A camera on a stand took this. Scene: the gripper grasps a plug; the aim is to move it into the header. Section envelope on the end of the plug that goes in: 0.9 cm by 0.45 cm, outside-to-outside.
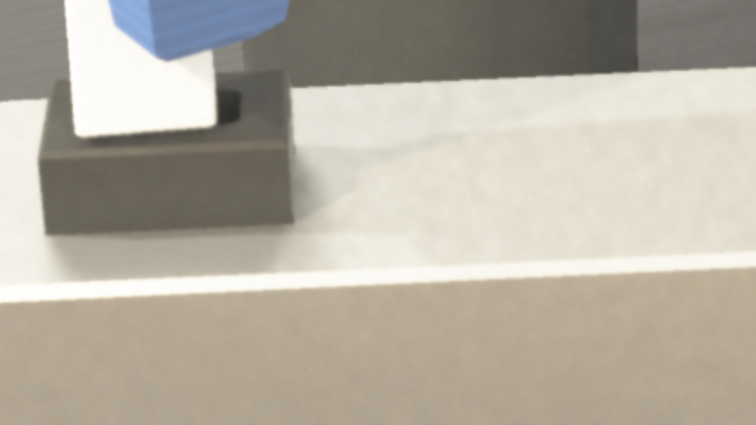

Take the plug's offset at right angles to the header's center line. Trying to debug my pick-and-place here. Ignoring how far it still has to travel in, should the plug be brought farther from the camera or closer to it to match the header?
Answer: Farther
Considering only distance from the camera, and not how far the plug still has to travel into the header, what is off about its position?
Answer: It is too close to the camera
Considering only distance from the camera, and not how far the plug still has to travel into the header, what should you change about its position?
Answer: Move it farther from the camera
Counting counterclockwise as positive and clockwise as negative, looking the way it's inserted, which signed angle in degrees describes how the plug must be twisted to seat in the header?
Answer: -6°
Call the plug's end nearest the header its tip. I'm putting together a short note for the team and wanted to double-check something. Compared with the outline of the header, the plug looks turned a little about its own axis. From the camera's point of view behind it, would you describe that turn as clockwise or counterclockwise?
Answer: Counterclockwise
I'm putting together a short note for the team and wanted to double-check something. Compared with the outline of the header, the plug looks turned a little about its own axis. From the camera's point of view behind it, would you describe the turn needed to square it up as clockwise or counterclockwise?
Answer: Clockwise
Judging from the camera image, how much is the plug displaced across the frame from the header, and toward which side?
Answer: 1.4 mm toward the left
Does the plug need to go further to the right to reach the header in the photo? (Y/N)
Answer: Y
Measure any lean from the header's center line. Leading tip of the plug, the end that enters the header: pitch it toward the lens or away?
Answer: Away
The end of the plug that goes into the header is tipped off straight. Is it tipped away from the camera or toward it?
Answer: toward
